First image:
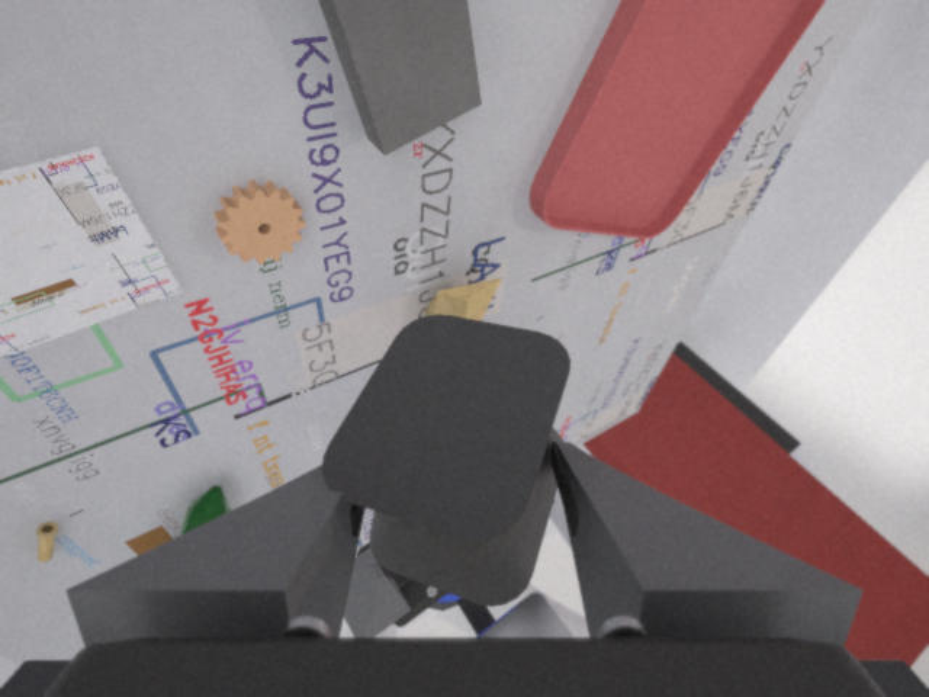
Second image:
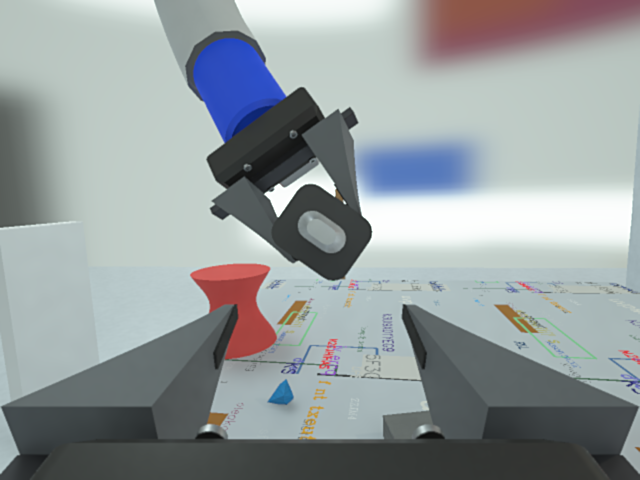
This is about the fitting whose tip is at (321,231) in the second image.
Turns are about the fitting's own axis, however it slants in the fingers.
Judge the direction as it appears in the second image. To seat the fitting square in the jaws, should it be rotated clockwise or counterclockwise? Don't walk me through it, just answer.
clockwise
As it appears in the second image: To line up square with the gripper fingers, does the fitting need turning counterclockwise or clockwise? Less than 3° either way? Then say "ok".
clockwise
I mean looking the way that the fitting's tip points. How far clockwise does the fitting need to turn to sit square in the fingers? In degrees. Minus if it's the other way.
-21
